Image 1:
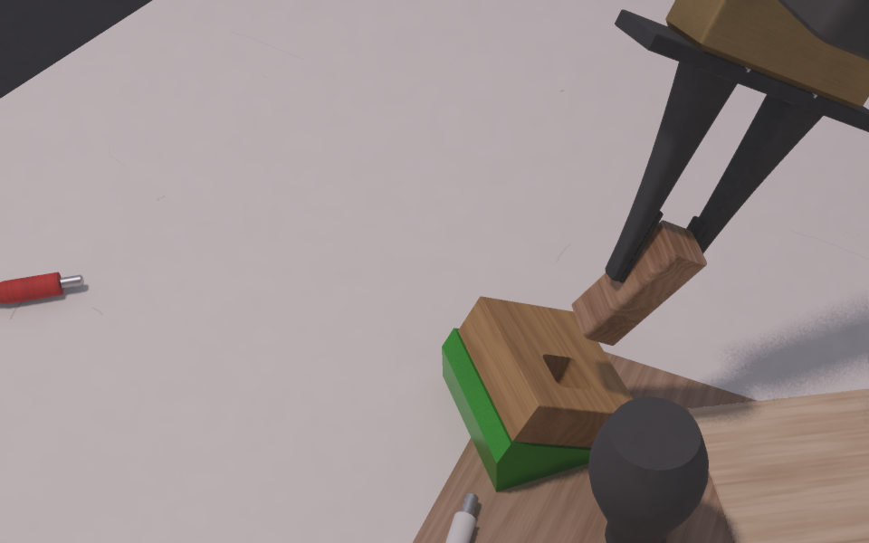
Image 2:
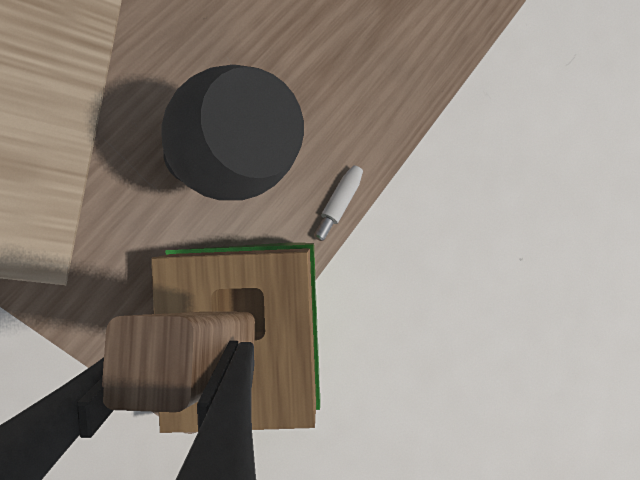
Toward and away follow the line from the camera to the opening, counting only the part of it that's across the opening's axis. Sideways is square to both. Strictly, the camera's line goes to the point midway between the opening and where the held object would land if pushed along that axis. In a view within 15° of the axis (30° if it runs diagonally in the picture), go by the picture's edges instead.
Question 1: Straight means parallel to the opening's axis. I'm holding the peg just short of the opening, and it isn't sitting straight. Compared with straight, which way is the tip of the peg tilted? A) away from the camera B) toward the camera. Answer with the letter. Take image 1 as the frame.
A
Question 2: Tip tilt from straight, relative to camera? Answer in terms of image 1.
3° away from the camera.
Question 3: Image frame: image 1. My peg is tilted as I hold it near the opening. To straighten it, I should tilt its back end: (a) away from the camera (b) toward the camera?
a
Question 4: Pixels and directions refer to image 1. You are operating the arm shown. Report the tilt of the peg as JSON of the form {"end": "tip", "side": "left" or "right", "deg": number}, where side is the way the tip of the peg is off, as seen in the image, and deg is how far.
{"end": "tip", "side": "left", "deg": 10}
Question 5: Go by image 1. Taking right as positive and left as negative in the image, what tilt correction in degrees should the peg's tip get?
10°
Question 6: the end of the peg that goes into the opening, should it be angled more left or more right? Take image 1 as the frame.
right
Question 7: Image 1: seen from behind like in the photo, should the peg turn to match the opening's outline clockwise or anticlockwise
anticlockwise
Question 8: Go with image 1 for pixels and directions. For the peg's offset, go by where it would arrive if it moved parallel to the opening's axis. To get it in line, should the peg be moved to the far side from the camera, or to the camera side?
To the camera side, 2.7 mm.
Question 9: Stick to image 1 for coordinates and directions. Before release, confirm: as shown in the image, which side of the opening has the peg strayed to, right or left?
Left
